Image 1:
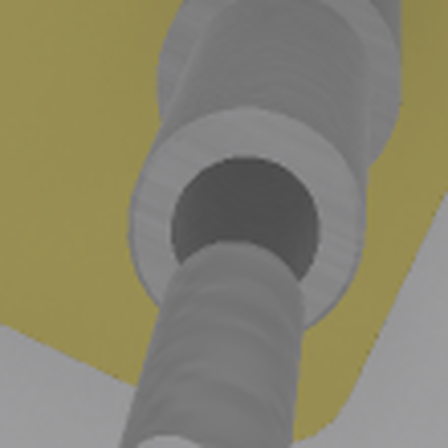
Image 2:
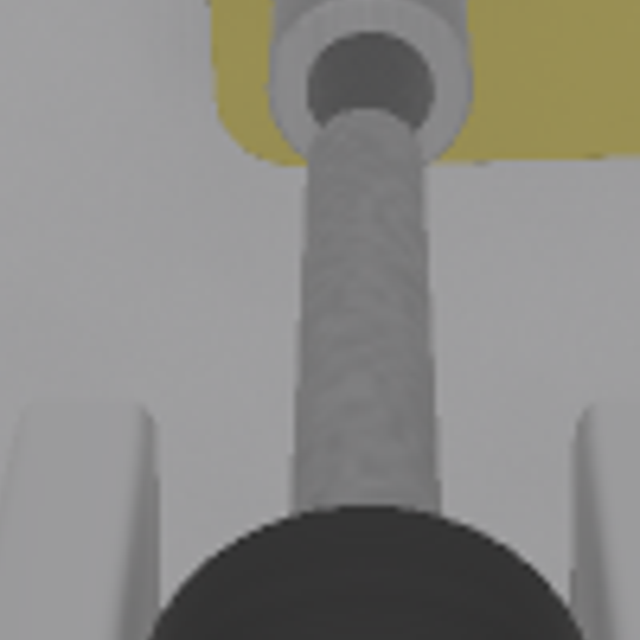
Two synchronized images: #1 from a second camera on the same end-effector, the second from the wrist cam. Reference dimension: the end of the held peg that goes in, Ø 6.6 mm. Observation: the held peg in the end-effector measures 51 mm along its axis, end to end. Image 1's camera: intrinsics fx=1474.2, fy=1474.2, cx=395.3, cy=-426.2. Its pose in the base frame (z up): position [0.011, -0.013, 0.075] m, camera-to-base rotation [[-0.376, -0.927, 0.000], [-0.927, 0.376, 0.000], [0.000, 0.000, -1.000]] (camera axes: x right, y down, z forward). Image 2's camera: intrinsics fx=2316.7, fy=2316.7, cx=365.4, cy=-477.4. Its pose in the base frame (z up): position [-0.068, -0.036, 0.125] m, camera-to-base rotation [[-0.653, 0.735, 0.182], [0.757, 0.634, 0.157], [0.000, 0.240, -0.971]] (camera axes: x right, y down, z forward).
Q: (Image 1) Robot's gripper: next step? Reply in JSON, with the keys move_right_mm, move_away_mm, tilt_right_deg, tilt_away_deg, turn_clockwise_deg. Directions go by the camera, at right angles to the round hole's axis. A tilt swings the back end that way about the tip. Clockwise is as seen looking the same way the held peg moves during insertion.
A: {"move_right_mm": -0.3, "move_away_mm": 0.2, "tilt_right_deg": -1, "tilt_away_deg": 0, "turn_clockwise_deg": 0}
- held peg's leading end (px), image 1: (233, 312)
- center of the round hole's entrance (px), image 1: (245, 231)
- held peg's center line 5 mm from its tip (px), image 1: (221, 372)
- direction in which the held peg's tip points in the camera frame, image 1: [-0.01, -0.01, 1.00]
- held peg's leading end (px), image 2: (365, 162)
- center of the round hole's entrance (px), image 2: (370, 90)
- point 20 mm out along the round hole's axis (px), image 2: (370, 276)
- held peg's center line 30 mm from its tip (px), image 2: (365, 503)
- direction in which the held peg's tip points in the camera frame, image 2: [0.00, -0.23, 0.97]
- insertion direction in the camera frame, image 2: [0.00, -0.24, 0.97]
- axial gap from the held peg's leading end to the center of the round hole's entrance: 9 mm
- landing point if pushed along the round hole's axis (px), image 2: (365, 87)
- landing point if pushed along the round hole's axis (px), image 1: (251, 227)
